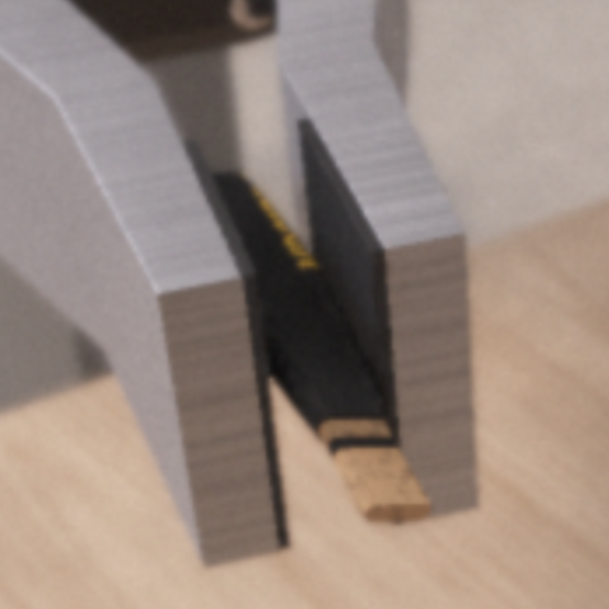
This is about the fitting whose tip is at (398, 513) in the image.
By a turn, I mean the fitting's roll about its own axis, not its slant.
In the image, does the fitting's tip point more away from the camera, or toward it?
toward
